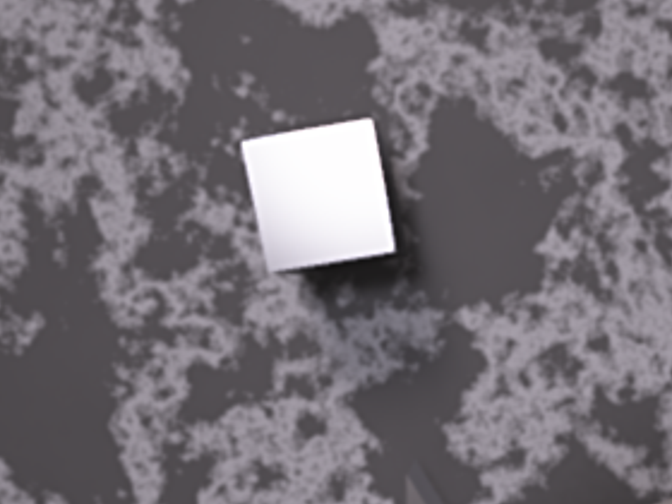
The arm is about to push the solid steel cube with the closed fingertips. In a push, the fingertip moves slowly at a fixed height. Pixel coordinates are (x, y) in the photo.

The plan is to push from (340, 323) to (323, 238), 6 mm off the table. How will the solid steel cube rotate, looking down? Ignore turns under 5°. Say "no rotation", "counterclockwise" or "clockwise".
clockwise
